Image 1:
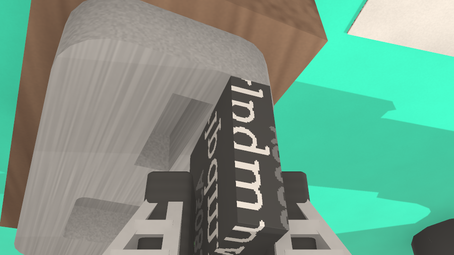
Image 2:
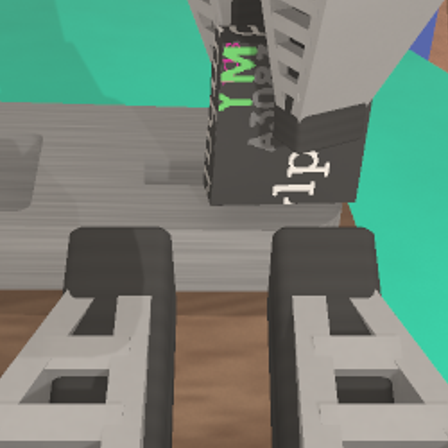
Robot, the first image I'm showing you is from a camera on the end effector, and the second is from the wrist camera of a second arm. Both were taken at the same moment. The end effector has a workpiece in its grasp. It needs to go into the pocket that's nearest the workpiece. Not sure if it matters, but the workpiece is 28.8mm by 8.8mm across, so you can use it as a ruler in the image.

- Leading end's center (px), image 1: (226, 123)
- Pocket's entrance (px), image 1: (170, 137)
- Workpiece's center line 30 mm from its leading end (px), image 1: (230, 246)
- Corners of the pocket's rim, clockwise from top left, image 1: (172, 93), (213, 104), (168, 172), (133, 164)
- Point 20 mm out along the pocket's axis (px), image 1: (167, 211)
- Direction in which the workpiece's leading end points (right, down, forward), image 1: [-0.03, -0.76, 0.65]
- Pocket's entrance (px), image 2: (216, 173)
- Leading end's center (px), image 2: (278, 192)
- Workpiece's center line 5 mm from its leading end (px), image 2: (281, 170)
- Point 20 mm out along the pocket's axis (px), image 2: (223, 85)
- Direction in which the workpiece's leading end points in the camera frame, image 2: [-0.08, 0.90, 0.44]
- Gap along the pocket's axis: 1.6 mm
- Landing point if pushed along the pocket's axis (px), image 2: (277, 199)
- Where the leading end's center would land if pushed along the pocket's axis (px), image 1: (225, 118)
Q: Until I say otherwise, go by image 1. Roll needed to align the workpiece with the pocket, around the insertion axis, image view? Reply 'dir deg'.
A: cw 5.5
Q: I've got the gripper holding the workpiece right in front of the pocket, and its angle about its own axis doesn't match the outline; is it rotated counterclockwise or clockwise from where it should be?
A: It's rotated 5.5° counterclockwise from where it should be.
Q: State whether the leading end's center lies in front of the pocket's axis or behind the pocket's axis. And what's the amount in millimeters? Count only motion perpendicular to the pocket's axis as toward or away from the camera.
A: In front, 6.8 mm
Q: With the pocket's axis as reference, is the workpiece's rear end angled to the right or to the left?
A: Left
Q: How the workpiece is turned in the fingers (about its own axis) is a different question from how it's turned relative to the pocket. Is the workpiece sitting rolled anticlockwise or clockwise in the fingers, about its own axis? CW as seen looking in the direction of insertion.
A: Clockwise
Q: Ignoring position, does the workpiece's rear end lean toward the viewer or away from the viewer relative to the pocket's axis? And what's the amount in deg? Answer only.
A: Toward, 1.4 degrees
